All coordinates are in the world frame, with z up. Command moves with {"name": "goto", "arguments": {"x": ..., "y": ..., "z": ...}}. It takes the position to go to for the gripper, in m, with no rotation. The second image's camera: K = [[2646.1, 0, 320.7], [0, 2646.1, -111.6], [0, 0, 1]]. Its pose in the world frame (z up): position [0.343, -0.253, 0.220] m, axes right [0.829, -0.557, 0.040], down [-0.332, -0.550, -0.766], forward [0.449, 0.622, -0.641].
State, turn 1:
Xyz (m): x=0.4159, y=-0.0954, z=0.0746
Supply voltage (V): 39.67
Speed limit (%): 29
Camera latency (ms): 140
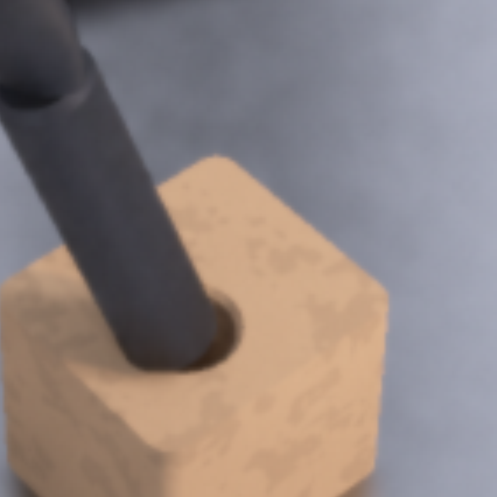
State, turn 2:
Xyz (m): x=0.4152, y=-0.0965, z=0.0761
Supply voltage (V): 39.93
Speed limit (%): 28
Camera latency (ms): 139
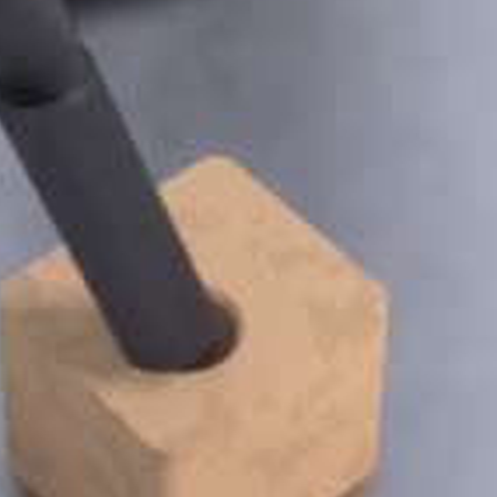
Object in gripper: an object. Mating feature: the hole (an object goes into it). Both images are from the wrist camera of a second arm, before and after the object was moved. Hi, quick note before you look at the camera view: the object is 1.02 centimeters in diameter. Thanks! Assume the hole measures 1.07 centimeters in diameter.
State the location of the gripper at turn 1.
x=0.4159, y=-0.0954, z=0.0746

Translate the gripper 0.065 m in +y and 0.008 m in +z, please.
{"name": "goto", "arguments": {"x": 0.4152, "y": -0.0315, "z": 0.0841}}

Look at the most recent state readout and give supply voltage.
39.93 V
